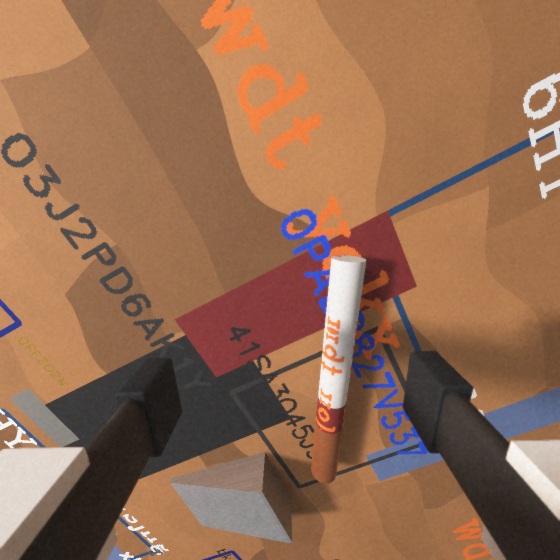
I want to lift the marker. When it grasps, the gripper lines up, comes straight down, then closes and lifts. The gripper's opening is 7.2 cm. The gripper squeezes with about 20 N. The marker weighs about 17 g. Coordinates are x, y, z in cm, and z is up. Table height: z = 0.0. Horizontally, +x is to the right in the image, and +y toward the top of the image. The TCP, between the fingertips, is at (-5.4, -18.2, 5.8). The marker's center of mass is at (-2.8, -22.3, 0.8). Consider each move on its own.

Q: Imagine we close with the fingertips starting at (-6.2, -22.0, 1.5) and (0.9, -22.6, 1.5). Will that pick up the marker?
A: No

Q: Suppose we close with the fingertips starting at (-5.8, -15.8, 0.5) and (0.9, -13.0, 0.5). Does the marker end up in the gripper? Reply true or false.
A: false

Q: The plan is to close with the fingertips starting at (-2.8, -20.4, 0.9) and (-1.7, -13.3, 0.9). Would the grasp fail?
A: Yes

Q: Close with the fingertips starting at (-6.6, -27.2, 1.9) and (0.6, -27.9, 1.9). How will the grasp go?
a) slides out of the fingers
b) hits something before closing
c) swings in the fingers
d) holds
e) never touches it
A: e

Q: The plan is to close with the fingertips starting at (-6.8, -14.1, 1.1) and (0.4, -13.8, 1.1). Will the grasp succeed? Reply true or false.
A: false

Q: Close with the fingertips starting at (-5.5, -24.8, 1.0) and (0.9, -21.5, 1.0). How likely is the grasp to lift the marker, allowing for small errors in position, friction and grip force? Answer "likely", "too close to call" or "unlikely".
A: too close to call

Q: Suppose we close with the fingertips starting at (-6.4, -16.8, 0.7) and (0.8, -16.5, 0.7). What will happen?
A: It's held firmly, and lifts cleanly.

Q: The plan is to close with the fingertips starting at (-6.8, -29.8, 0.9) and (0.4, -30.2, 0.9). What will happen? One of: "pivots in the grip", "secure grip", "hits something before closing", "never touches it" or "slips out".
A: hits something before closing
